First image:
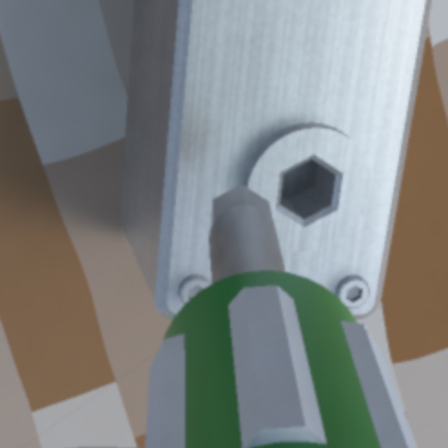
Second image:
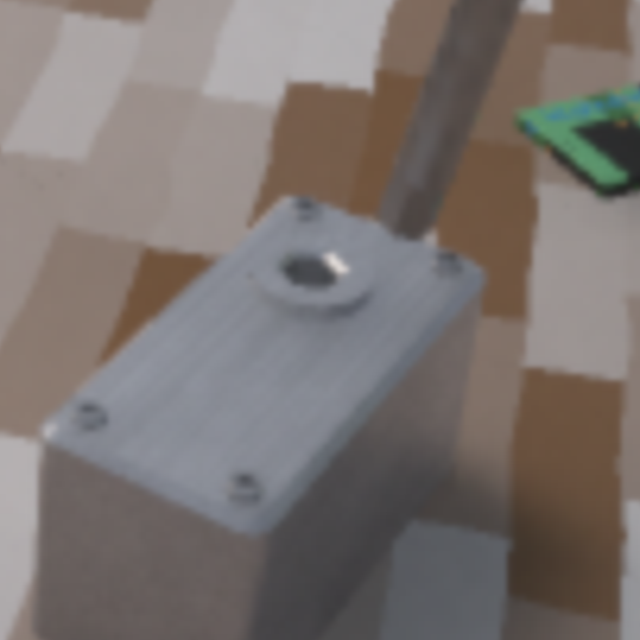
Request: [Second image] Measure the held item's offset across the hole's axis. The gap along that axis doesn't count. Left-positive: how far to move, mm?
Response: 12 mm
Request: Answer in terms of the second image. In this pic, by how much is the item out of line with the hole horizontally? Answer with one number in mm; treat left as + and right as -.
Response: -12 mm
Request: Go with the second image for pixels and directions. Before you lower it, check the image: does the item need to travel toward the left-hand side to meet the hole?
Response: Yes
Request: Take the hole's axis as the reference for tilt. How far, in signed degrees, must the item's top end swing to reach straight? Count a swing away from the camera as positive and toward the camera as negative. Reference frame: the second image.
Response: +5.8°
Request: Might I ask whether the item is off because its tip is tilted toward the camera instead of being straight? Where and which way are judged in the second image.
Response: No
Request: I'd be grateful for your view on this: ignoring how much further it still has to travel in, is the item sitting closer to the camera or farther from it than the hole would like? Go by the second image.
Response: closer
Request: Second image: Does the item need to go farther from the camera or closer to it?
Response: Farther from the camera, by 6 mm.
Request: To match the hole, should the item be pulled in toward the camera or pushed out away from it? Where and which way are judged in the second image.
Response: Pushed out
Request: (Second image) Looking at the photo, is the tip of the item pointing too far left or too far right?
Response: It's pointing too far left.
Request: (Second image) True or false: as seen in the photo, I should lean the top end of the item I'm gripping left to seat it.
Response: True
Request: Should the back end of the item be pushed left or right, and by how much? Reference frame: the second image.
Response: Left, 9.4°
